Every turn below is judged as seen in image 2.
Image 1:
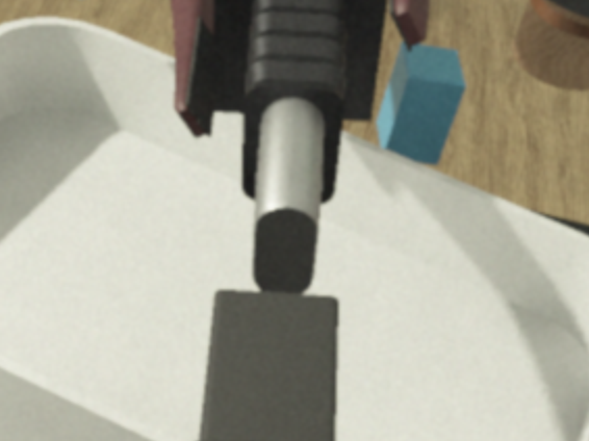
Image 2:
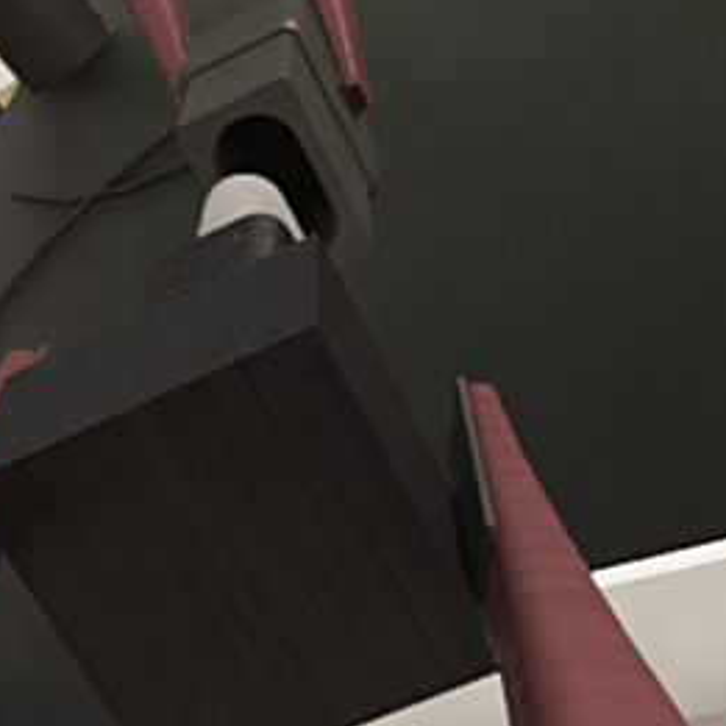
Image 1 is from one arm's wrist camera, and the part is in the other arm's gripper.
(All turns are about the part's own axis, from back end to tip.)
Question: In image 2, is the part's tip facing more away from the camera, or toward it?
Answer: away

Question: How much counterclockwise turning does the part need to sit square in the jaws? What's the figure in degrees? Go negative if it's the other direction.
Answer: -31

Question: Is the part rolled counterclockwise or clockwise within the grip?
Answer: counterclockwise
